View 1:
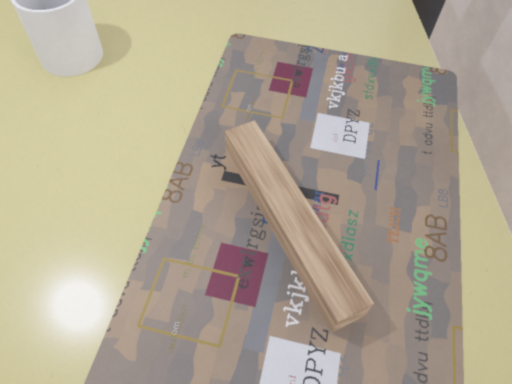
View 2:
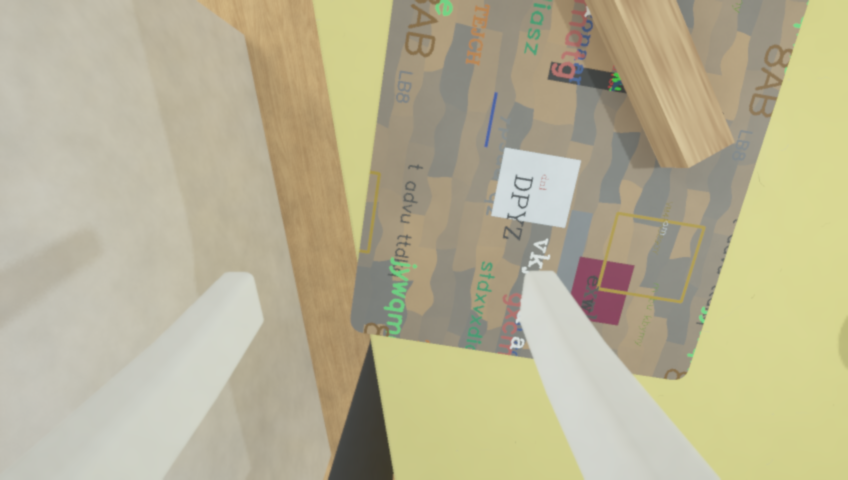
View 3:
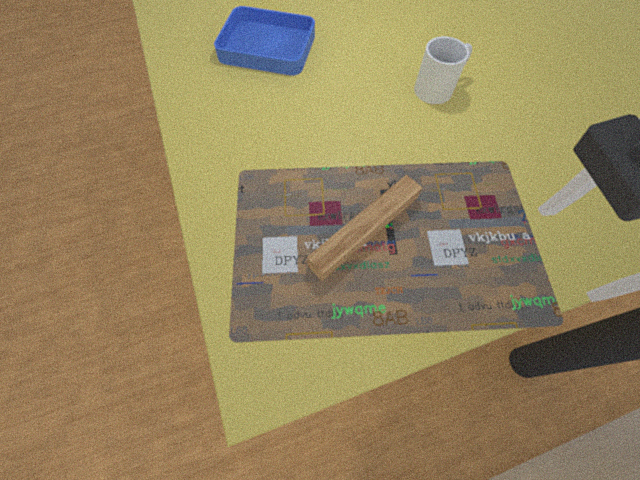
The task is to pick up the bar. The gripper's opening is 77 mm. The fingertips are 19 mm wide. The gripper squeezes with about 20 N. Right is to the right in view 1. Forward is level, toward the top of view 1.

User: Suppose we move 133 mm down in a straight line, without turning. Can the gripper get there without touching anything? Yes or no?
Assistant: Yes
